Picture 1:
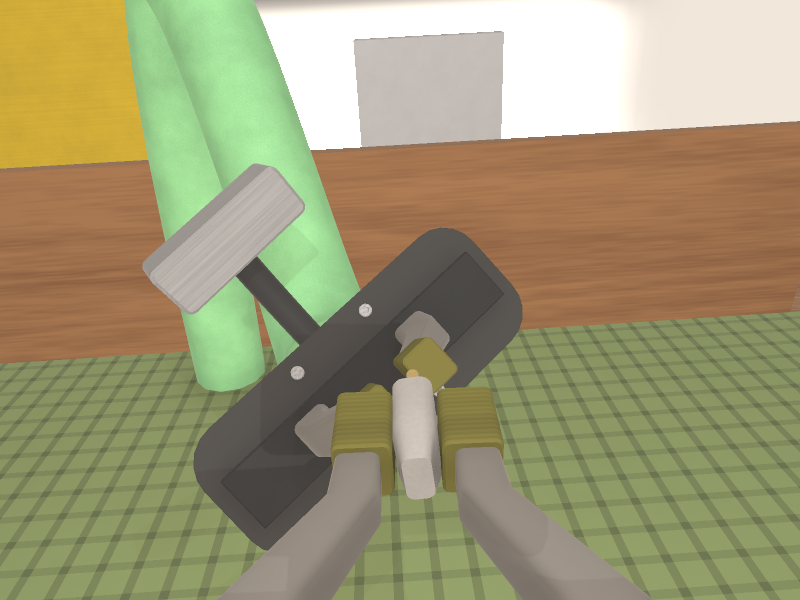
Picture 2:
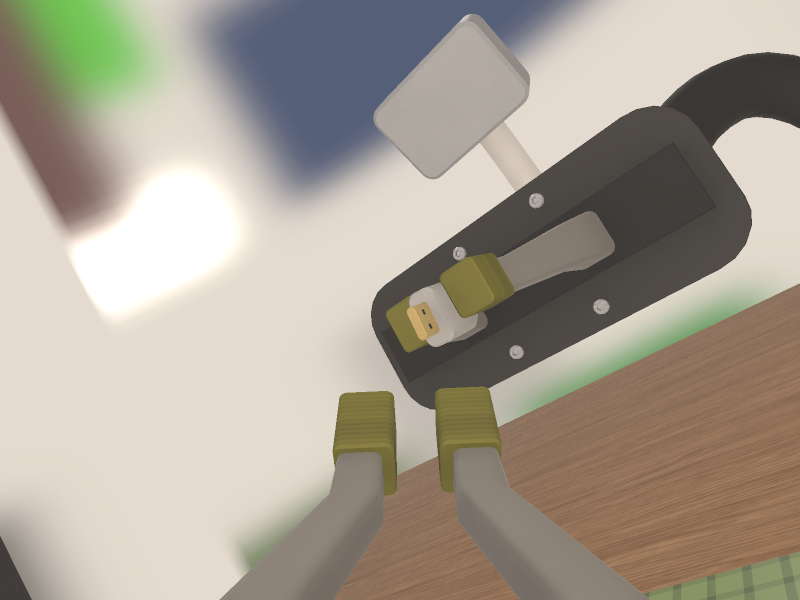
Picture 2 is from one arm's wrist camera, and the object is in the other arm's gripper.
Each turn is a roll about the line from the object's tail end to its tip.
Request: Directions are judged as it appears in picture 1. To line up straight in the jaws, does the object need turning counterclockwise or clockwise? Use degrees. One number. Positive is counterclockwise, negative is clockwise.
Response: -5
